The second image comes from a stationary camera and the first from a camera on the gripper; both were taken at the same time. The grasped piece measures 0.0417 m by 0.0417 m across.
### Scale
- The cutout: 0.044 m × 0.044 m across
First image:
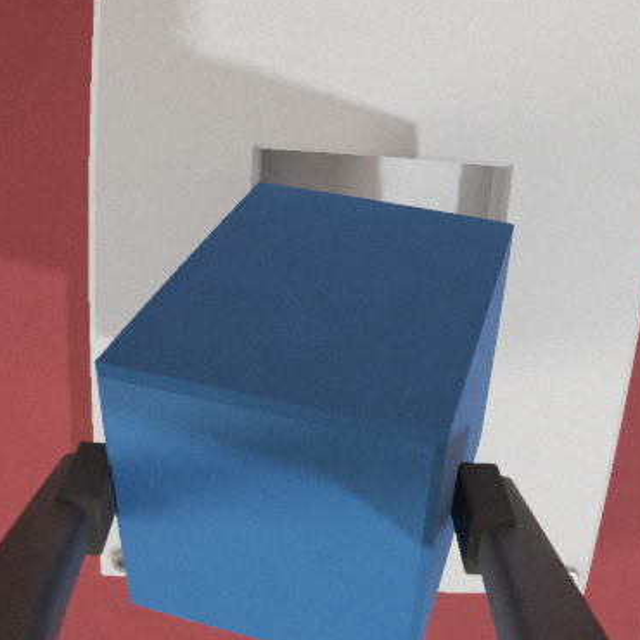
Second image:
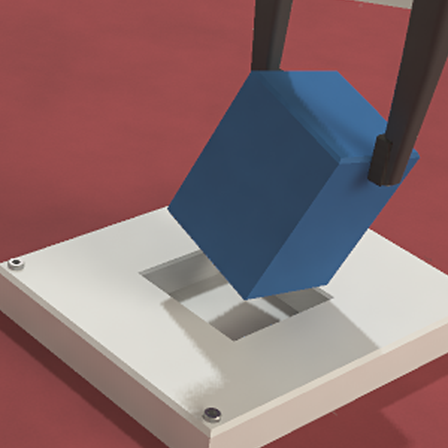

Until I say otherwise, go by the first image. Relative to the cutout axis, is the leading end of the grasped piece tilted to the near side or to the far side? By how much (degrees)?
Near side, 8°

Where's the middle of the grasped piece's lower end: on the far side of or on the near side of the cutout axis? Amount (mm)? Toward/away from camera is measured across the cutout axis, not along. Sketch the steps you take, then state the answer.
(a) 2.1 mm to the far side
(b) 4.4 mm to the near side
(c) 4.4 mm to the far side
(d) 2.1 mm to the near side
The first image: leading end at [376, 311], cutout at [373, 277]
The second image: leading end at [246, 249], cutout at [236, 285]
Let g be the gap along the axis, d the offset away from the first image's camera, and s the offset to the right in the first image
s ≈ -0.6 mm
In the first image it looks 5.7 mm out along the axis: 0.29 g + 0.96 d + 0.01 s = 5.7
In the second image it looks 11.8 mm out along the axis: 0.85 g + 0.48 d + 0.23 s = 11.8
Solving: g = 12.9 mm, d = 2.1 mm
Final answer: a

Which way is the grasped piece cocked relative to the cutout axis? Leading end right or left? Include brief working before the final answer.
Leading end at [376, 311]
50 mm back along its center line: [279, 502]
If it were straight, that would be at [401, 442]
The difference has a component of 135.2 px left
At about 8.04 px/mm, that's 135.2 / 8.04 = 16.8 mm
Its back end leans asin(16.8 / 50) = 20° that way, so its leading end points right
Final answer: Right
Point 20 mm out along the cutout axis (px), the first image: [380, 312]
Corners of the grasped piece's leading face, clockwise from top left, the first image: [267, 186], [507, 226], [476, 426], [266, 383]
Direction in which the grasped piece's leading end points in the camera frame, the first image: [0.24, -0.54, 0.80]
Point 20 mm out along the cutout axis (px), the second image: [244, 232]
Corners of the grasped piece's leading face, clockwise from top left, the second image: [169, 213], [248, 204], [320, 285], [243, 299]
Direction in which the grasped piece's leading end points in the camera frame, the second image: [-0.45, 0.70, 0.55]
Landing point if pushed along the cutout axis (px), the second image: [240, 283]
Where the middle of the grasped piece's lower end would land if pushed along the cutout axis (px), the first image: [372, 288]
